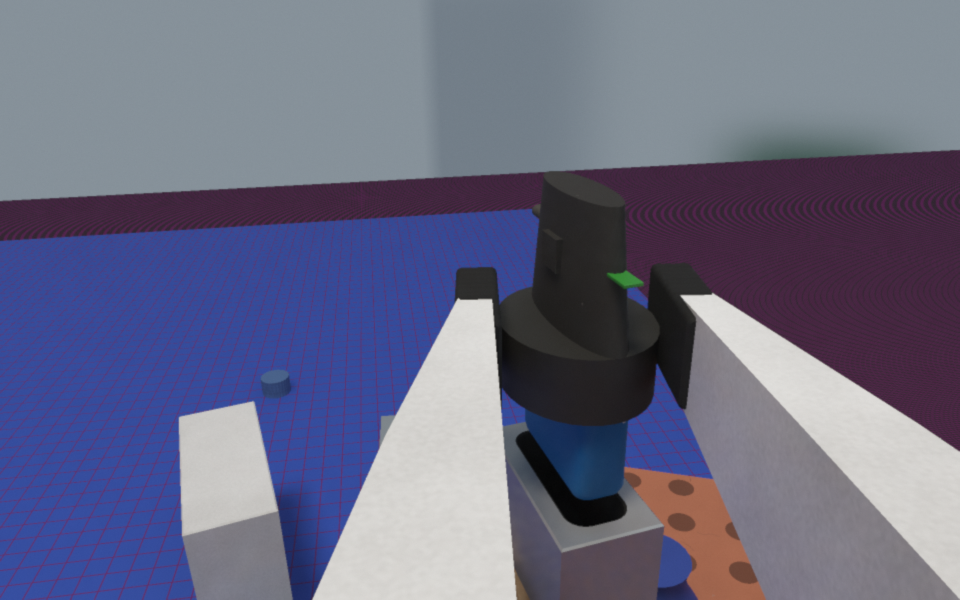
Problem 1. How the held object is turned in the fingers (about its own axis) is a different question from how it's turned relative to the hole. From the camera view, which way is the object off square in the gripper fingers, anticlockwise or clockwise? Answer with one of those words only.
anticlockwise
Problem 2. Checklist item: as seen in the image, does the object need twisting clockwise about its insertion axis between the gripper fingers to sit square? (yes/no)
Yes
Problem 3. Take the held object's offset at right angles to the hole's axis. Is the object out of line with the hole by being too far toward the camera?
No
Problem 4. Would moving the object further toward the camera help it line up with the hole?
Yes
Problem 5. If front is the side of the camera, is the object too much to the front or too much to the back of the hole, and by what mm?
Too much to the back, 0.8 mm.
